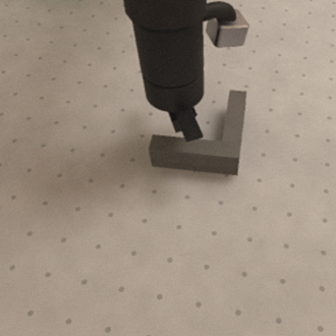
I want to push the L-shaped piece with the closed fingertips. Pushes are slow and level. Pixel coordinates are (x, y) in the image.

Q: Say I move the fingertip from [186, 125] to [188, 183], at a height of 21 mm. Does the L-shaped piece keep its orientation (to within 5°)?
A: No.
